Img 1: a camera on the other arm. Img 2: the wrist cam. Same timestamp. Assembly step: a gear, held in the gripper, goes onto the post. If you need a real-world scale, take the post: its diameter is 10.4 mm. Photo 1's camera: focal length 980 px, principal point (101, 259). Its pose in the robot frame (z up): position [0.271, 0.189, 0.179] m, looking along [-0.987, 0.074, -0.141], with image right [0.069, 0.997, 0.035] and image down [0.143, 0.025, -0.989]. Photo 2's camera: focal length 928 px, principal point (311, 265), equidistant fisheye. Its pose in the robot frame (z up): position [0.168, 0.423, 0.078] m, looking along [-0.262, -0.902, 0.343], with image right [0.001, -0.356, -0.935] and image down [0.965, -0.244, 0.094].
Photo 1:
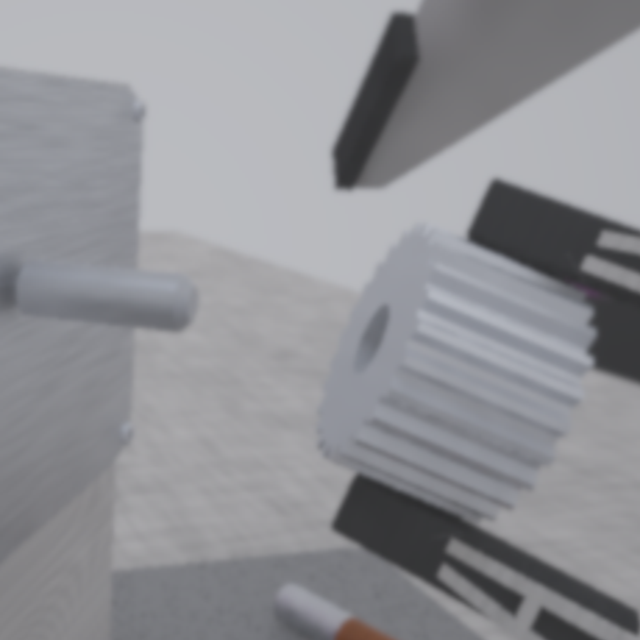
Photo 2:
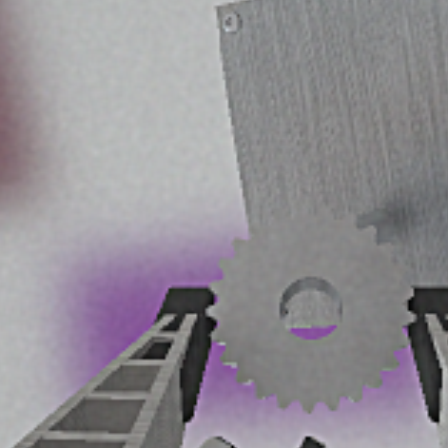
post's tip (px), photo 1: (193, 304)
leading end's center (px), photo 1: (371, 339)
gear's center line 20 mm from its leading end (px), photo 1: (491, 390)
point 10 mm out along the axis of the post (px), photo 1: (250, 310)
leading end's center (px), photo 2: (311, 317)
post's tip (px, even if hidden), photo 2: (343, 246)
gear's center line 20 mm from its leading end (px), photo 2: (311, 309)
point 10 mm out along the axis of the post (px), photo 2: (331, 254)
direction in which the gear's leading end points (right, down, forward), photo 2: [0.00, 0.13, 0.99]
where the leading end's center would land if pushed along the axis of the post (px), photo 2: (352, 286)
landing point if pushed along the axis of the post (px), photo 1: (176, 318)

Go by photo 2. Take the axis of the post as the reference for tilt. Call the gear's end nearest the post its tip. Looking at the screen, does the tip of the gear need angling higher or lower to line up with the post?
Higher

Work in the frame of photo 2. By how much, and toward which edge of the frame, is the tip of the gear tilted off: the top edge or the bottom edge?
18.6° toward the bottom edge

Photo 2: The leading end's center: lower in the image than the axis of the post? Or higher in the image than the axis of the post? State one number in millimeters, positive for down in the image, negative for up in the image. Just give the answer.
10

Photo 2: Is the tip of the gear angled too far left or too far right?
Too far left

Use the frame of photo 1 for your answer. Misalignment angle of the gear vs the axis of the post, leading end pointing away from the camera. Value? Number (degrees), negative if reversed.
-20.2

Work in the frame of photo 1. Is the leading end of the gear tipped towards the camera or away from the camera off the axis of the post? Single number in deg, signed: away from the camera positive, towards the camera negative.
-20.2

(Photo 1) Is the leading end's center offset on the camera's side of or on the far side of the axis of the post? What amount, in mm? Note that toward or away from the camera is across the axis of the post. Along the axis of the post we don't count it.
camera's side, 10 mm

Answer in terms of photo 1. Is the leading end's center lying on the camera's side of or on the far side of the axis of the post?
camera's side
